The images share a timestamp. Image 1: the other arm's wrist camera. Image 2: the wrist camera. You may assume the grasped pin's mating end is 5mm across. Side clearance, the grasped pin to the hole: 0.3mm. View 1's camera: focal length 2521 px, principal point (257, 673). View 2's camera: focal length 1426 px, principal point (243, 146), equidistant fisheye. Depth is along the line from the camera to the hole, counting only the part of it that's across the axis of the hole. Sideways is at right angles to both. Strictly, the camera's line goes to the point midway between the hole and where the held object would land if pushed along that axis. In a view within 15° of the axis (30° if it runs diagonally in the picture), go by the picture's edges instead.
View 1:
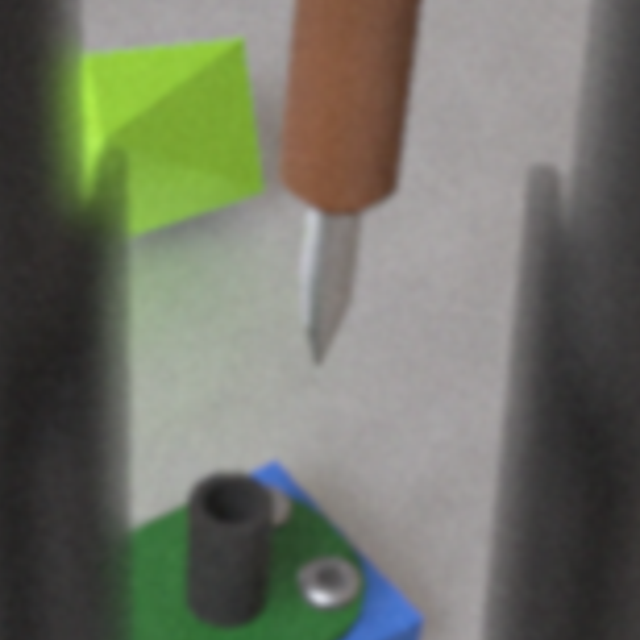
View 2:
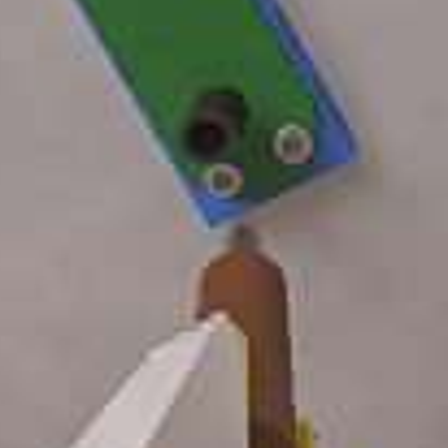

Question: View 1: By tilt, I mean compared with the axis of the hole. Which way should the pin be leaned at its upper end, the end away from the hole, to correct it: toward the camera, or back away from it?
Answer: Toward the camera

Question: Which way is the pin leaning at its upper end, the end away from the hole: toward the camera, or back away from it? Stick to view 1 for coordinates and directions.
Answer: Back away from it

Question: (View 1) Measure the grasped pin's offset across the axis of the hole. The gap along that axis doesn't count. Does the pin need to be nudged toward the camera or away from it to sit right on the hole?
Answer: Toward it

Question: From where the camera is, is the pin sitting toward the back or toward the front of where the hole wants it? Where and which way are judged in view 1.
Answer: back

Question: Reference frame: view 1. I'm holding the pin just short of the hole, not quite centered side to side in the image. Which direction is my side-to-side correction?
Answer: Leftward.

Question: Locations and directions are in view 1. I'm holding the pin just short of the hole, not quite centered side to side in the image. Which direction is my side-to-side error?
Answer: Rightward.
